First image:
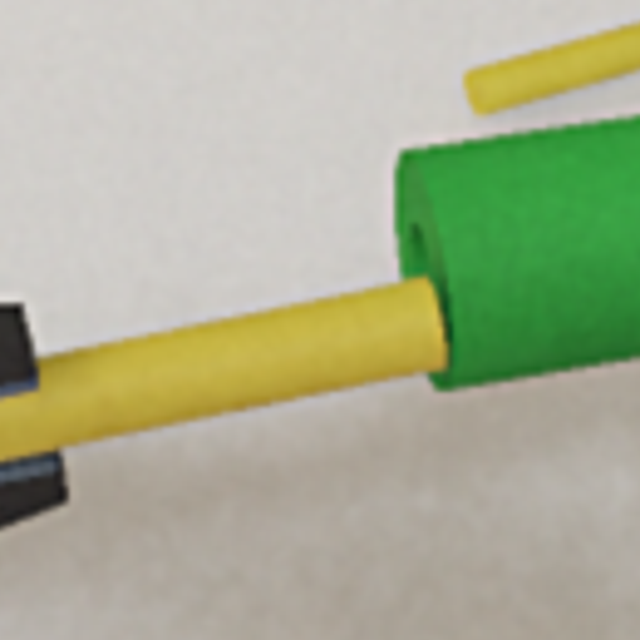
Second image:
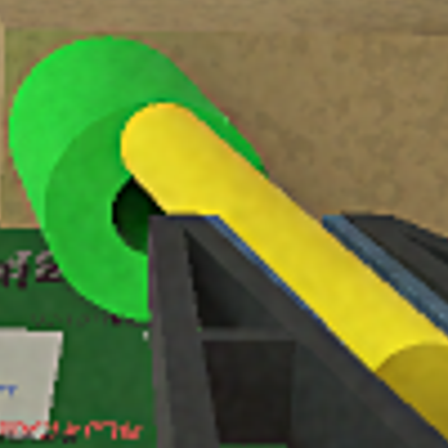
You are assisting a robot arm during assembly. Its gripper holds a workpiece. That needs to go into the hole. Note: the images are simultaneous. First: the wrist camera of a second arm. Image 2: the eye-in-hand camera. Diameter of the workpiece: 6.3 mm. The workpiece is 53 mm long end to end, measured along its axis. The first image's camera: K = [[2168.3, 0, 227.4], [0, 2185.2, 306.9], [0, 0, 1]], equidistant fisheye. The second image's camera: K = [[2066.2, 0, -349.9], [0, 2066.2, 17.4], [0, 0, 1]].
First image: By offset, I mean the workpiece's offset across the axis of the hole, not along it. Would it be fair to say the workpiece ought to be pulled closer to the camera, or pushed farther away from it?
pushed
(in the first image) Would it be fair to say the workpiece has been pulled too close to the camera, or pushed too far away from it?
pulled
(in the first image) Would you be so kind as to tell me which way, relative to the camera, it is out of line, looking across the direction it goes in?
Toward the camera
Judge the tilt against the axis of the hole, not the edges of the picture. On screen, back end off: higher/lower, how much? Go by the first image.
Lower, 3°
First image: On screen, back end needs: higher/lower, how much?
Higher, 3°
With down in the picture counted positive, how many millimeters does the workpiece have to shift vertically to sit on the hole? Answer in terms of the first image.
-3.6 mm
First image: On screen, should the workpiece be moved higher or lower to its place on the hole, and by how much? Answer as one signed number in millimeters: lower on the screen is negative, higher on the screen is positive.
+3.6 mm
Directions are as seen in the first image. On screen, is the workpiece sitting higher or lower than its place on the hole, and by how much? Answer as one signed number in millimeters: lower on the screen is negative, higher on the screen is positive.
-3.6 mm
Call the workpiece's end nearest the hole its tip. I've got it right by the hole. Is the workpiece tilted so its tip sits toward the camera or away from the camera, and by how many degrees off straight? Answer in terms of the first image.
Tip toward the camera, 4°
